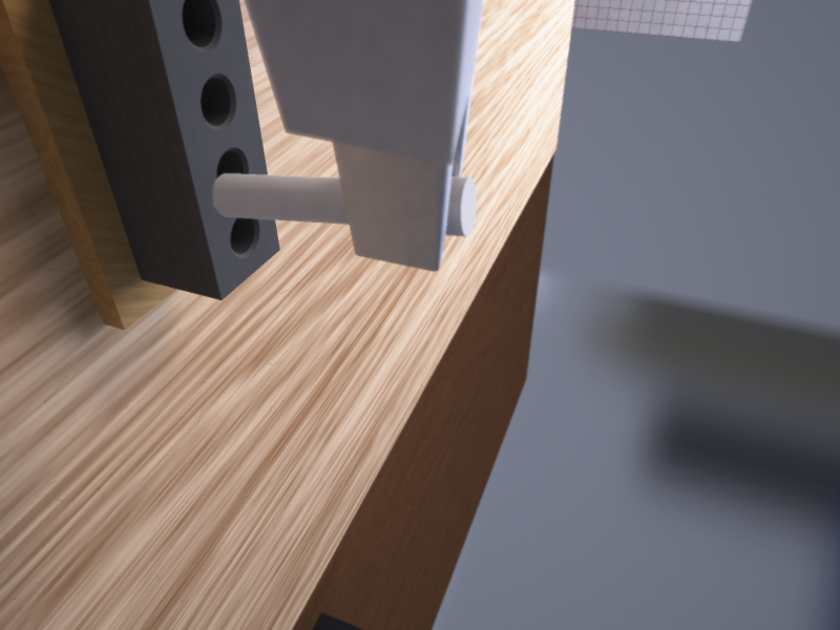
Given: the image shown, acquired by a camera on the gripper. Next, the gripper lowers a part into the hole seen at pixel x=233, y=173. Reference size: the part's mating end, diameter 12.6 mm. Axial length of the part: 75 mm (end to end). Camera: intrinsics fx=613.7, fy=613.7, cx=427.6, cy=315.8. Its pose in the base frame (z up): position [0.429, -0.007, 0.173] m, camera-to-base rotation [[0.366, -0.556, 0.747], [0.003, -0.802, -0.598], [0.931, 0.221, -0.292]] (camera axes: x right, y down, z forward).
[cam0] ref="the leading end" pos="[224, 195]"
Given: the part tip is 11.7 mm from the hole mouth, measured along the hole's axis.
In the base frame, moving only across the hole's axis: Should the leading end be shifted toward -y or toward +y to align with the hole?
-y

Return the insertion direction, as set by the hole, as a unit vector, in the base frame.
[0.00, 0.00, -1.00]

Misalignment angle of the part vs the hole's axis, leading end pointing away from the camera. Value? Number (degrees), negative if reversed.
0

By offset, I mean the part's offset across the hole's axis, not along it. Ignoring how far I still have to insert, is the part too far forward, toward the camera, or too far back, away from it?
It's too far forward.

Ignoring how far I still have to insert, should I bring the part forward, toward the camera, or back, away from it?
I should bring it back.

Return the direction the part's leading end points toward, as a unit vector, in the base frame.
[-0.06, -0.11, -0.99]

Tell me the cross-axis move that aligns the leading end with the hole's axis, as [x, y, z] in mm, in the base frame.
[19.8, -3.0, 0.0]
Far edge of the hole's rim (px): [246, 176]
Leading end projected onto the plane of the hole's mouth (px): [191, 188]
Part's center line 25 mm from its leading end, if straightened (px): [297, 209]
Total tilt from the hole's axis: 7°
